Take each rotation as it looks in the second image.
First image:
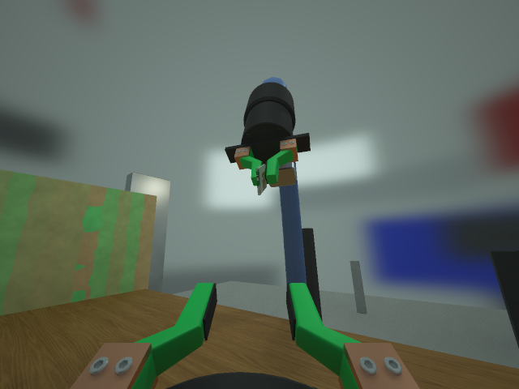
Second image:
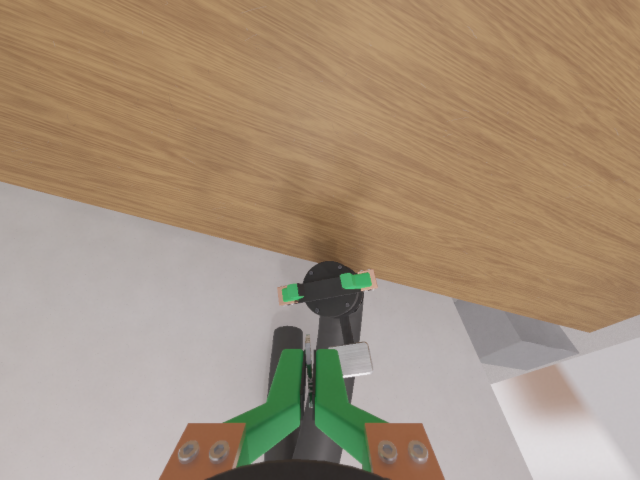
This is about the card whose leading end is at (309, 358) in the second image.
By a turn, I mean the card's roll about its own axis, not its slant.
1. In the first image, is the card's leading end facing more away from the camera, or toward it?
toward

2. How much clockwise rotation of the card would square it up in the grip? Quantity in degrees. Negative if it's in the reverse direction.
5
